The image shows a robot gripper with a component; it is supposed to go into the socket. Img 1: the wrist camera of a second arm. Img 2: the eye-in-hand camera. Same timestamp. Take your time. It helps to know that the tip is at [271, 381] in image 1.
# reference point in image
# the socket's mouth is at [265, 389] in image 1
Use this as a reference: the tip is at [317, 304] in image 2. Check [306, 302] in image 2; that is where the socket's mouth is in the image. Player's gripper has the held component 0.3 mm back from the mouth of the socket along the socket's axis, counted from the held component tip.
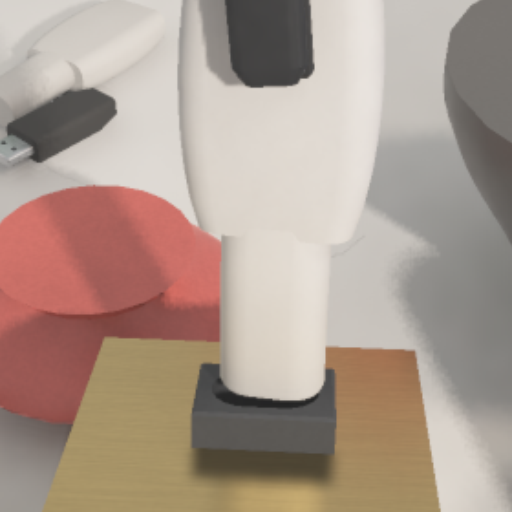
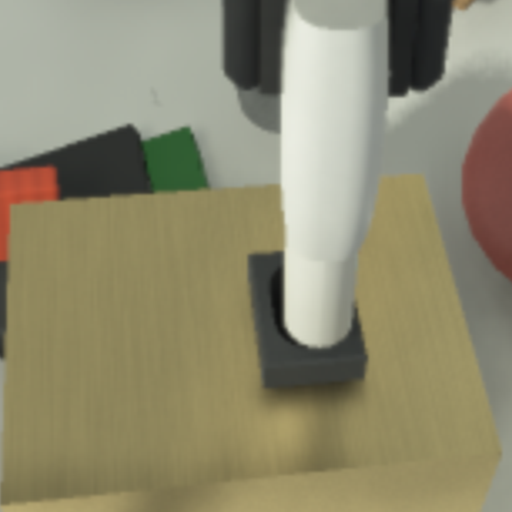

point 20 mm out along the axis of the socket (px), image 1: [269, 236]
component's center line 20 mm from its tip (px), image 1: [276, 231]
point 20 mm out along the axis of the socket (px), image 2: [316, 197]
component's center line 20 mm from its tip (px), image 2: [324, 200]
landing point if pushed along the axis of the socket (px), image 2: [317, 306]
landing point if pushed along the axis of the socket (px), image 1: [271, 384]
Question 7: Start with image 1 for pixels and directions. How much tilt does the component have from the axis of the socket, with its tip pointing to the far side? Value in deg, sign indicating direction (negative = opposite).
2
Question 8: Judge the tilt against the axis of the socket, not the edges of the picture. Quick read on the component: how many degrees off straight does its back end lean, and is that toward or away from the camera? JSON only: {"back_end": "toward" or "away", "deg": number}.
{"back_end": "toward", "deg": 2}
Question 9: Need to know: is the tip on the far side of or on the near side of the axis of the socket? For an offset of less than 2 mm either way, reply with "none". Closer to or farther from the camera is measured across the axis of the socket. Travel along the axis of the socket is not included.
none
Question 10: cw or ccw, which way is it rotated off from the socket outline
cw
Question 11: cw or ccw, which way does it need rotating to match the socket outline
ccw
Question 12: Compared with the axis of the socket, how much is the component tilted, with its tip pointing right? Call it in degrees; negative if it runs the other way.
0
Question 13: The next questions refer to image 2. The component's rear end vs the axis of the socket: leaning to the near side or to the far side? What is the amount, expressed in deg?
0°
